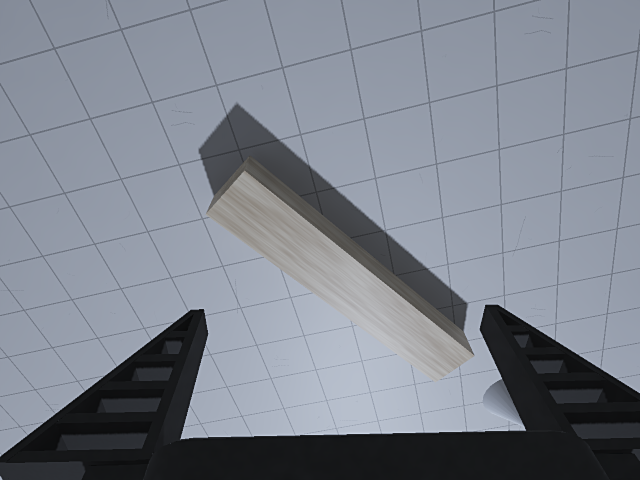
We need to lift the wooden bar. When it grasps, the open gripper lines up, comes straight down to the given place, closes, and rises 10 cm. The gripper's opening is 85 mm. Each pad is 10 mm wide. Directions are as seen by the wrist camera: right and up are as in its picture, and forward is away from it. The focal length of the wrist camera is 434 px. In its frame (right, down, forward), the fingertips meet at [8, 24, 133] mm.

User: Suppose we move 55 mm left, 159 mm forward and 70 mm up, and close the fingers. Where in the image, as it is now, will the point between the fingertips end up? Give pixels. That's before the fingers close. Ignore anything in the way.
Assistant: [250, 172]

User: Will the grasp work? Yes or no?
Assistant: No

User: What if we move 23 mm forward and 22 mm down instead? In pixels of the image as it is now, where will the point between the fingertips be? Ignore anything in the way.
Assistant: [341, 368]

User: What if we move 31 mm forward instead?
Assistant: [340, 304]

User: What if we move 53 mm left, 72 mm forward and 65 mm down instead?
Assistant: [224, 429]

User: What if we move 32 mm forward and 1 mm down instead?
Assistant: [340, 307]
